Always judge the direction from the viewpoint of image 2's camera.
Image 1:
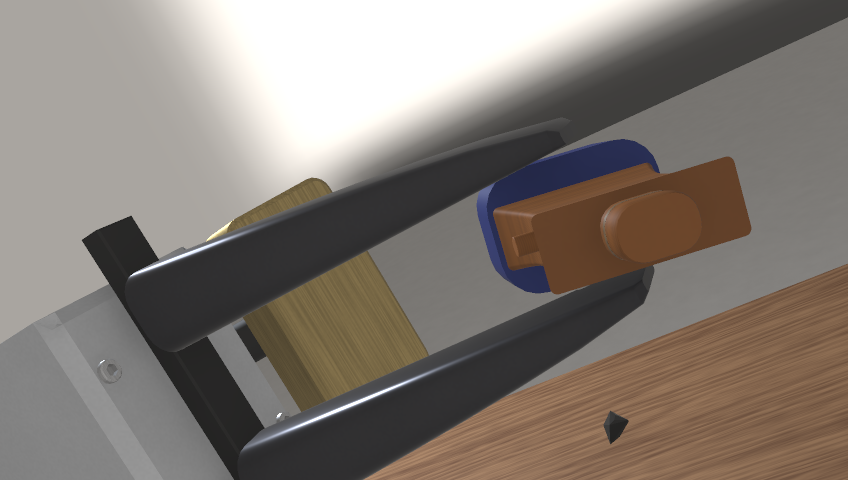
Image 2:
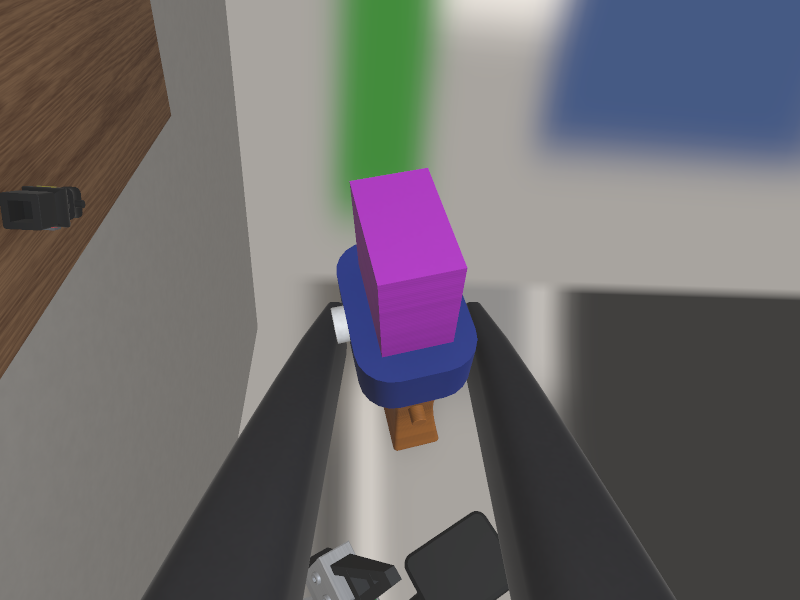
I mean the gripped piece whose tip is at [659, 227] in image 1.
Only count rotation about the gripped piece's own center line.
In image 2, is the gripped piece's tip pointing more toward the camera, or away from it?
away
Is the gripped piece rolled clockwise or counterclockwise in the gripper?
counterclockwise
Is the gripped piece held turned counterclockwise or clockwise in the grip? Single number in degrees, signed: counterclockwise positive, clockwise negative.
14
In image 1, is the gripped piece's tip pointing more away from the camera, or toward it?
toward
